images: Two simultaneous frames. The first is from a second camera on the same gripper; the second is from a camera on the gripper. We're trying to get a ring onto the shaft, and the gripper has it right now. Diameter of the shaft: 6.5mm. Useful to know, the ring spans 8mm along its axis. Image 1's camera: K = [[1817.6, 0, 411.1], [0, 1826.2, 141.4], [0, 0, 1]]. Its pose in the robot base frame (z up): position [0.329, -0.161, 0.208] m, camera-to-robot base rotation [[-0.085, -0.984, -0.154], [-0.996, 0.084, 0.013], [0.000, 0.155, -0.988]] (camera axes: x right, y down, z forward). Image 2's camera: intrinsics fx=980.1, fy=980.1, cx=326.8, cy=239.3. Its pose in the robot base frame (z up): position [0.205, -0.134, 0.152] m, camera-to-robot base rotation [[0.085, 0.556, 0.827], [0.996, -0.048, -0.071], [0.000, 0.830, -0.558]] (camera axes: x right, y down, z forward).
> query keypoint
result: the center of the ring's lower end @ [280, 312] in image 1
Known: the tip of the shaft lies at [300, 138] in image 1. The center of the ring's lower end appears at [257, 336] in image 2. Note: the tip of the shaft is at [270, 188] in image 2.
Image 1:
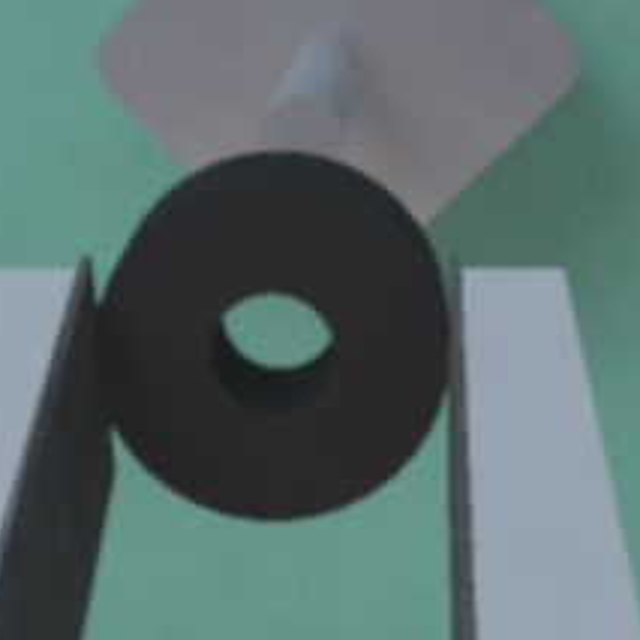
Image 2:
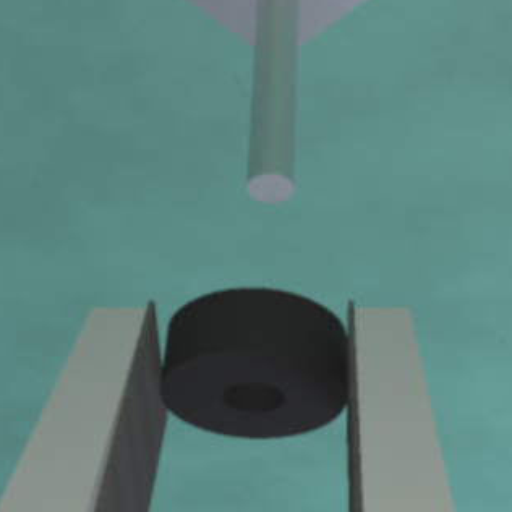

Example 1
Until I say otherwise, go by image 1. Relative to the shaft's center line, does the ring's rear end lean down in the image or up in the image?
down
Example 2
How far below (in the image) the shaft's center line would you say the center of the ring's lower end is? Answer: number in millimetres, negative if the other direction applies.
6.7
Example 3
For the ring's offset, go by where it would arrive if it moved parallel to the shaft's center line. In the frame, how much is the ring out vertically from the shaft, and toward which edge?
6.7 mm, toward the bottom edge
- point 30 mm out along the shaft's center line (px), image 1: [269, 217]
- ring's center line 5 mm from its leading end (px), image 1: [275, 338]
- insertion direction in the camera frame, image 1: [0.00, -0.15, 0.99]
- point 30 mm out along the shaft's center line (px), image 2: [262, 392]
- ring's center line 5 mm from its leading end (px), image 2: [255, 374]
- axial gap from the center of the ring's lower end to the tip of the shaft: 26.1 mm
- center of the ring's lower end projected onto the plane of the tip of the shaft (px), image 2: [265, 157]
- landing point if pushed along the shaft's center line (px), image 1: [305, 226]
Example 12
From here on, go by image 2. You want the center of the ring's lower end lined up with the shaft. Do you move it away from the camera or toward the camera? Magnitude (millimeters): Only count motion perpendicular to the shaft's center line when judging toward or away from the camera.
away, 6.7 mm
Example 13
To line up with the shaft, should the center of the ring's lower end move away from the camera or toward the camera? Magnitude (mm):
away, 6.7 mm
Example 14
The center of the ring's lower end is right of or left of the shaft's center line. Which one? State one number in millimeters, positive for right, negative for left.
-0.8
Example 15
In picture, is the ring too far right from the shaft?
No
